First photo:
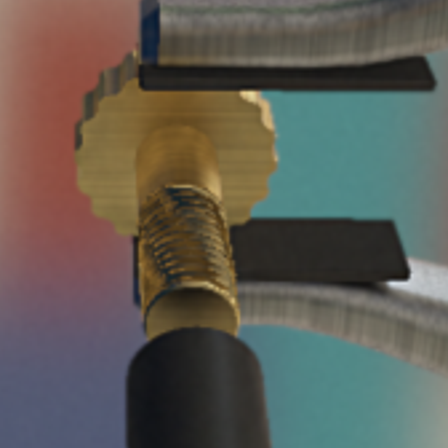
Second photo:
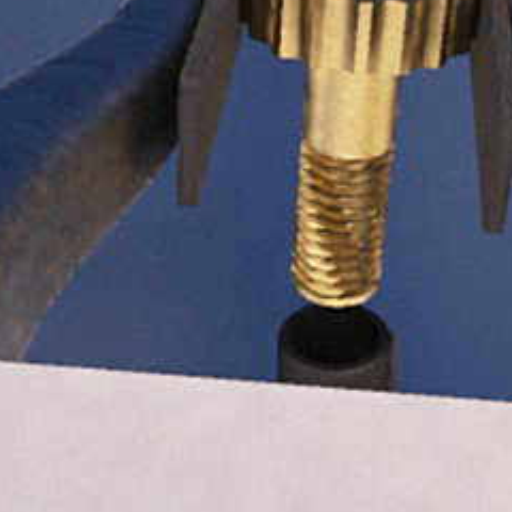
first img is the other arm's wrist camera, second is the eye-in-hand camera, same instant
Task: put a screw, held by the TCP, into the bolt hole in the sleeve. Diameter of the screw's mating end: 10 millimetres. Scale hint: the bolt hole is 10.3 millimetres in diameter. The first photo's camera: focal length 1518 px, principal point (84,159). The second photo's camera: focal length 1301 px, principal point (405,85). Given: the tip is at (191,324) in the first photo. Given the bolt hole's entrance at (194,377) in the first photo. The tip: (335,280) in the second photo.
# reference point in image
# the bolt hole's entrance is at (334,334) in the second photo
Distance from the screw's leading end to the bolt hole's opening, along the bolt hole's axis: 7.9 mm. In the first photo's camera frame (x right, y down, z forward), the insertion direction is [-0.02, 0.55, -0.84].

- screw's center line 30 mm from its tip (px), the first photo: (177,171)
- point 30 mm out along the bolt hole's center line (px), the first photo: (182,197)
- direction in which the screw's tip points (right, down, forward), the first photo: [0.00, 0.49, -0.87]
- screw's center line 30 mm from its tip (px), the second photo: (356,39)
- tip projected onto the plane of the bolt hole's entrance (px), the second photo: (334,335)
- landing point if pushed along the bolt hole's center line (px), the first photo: (195,377)
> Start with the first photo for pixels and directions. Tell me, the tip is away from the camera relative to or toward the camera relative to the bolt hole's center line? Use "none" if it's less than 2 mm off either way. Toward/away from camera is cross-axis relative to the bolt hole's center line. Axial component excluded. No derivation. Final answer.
none
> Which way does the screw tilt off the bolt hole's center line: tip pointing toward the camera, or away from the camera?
toward
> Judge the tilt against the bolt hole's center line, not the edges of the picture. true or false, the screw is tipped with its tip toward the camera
true
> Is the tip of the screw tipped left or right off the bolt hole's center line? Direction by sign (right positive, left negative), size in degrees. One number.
1
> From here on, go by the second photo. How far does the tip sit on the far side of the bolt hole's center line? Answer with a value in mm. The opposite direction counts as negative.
-0.1
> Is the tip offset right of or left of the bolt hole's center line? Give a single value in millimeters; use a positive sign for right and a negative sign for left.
0.0
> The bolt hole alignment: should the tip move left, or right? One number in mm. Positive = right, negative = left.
0.0
